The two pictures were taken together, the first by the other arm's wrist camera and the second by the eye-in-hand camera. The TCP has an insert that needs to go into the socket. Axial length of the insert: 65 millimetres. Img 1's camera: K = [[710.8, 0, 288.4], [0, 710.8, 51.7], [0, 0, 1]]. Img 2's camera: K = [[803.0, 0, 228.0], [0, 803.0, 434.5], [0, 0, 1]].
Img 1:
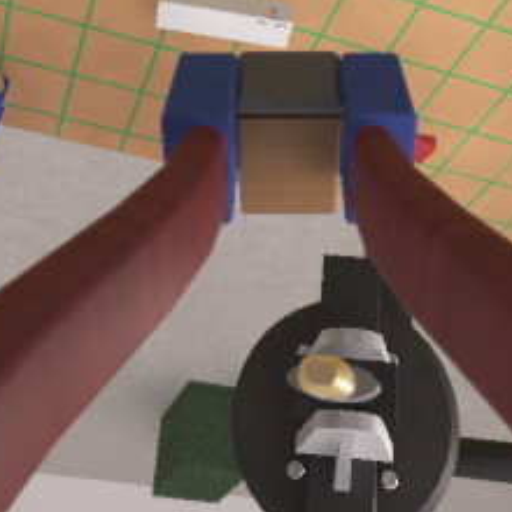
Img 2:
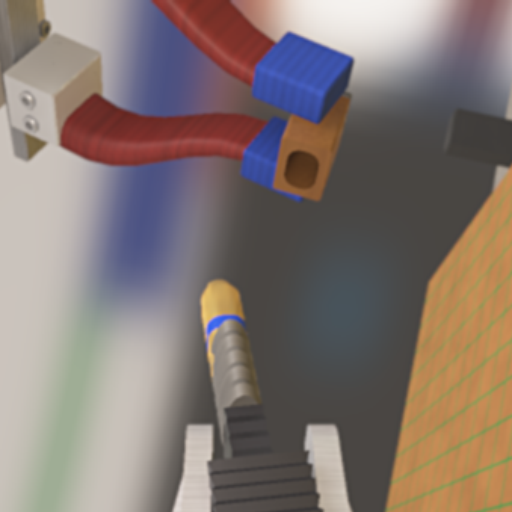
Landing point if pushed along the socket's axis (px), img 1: (329, 215)
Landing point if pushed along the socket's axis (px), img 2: (280, 141)

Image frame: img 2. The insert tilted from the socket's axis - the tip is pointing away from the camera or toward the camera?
Away
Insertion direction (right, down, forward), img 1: [0.00, -0.78, -0.62]

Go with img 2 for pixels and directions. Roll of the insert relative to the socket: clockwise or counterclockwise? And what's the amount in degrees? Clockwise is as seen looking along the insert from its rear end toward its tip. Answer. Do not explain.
Counterclockwise, 7°

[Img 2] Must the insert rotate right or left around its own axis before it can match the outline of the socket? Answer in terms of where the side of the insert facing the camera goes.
Right

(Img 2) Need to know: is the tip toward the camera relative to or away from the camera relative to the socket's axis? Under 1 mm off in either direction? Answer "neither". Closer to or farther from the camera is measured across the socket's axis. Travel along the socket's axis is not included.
Toward

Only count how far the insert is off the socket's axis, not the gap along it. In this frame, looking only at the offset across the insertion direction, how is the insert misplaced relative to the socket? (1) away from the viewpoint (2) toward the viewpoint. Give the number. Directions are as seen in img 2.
2
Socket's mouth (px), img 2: (301, 170)
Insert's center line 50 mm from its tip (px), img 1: (344, 388)
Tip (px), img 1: (320, 373)
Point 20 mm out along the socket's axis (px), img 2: (280, 225)

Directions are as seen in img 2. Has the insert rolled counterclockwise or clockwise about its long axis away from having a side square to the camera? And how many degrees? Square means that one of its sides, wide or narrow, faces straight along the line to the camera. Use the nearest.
Clockwise, 7°

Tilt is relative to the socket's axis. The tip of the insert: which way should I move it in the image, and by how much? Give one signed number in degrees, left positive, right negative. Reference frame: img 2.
-21°
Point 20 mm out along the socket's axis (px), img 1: (288, 257)

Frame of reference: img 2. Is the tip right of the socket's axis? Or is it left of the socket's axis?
Left

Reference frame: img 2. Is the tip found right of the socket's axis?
No
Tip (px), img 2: (218, 292)
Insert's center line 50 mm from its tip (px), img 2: (253, 491)
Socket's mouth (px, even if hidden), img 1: (288, 184)

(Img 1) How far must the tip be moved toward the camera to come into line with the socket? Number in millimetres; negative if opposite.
-6.1

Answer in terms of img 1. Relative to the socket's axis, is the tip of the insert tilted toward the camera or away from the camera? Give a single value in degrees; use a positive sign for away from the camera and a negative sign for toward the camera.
-23

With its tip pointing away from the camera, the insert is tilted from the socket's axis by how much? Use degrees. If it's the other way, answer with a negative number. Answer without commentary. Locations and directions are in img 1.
-23
